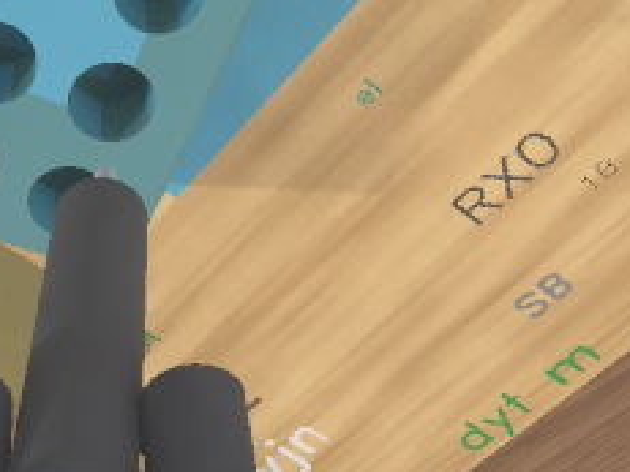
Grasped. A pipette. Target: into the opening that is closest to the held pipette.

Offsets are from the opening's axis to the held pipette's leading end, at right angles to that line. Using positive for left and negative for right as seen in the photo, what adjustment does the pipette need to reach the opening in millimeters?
-1.3 mm

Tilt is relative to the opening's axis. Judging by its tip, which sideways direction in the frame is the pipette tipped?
Right

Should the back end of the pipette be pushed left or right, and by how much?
Right, 3°

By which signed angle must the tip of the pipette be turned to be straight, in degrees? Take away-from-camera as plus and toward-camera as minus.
-5°
